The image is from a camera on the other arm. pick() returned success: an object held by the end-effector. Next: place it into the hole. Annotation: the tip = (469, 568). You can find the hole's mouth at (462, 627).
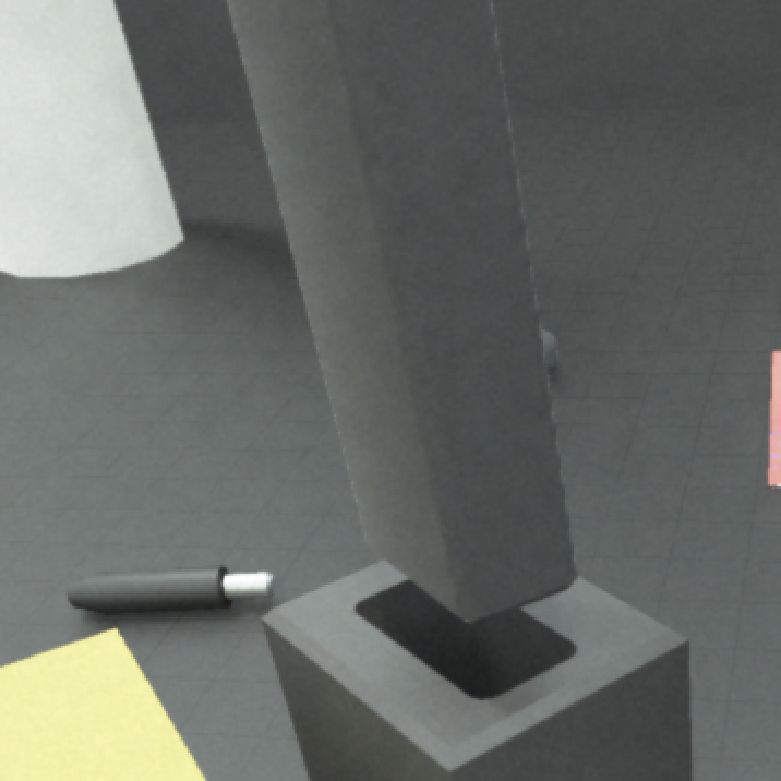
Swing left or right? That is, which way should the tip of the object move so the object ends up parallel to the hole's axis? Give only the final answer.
left

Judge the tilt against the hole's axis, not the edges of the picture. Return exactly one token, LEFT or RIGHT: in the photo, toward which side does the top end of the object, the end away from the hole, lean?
LEFT

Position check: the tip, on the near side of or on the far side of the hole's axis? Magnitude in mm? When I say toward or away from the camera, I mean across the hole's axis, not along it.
5 mm to the near side

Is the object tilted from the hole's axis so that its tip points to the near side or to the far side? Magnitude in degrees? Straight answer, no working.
6 degrees to the near side

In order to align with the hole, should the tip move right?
no

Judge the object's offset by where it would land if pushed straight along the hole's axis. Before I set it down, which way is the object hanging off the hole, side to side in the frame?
Right

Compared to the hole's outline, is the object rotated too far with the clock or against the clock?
with

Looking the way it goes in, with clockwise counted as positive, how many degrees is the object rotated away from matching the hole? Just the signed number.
+8
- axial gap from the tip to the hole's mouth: 13 mm
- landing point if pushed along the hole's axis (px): (481, 643)
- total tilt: 6 degrees
